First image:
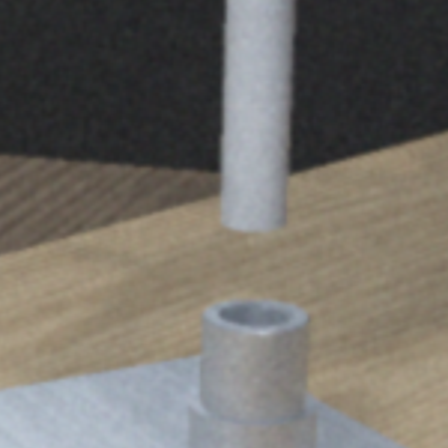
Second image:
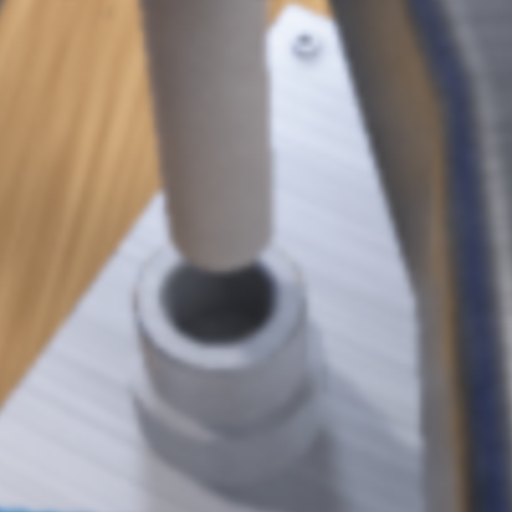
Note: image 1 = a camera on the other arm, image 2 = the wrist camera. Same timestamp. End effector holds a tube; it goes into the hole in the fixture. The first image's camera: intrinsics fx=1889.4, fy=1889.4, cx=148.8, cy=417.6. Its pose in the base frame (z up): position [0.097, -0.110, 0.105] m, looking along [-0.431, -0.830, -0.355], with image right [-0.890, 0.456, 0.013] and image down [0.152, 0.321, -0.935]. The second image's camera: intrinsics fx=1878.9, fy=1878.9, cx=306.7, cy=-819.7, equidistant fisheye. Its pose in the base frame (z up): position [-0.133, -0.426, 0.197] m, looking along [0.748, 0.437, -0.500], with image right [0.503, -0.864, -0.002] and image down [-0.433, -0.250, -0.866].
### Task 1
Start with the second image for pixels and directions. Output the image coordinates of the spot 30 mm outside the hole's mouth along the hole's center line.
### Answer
(207, 162)
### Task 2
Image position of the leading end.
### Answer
(220, 224)
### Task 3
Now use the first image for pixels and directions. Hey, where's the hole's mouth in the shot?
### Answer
(256, 314)
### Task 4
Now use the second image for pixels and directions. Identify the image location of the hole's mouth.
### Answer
(219, 297)
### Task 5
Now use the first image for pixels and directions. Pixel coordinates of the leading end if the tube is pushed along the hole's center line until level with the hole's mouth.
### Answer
(250, 314)
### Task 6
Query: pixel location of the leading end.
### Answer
(253, 222)
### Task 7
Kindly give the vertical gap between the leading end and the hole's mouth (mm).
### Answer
15.9 mm
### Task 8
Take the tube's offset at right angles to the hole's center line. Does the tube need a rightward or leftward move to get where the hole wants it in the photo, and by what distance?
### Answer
Rightward, 0.9 mm
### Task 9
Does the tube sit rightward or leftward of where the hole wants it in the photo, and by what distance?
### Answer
Leftward, 0.9 mm
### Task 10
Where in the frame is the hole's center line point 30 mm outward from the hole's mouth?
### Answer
(262, 138)
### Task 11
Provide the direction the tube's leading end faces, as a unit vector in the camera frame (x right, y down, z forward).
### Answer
[-0.01, 0.93, 0.36]
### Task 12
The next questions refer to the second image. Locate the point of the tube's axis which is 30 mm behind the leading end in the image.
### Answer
(208, 68)
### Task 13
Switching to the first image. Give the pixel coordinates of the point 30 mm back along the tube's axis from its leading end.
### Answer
(259, 40)
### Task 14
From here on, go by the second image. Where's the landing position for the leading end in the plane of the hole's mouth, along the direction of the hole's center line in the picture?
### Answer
(226, 292)
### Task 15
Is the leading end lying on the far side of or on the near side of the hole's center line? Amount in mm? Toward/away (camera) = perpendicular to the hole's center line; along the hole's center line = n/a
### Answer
Far side, 0.5 mm
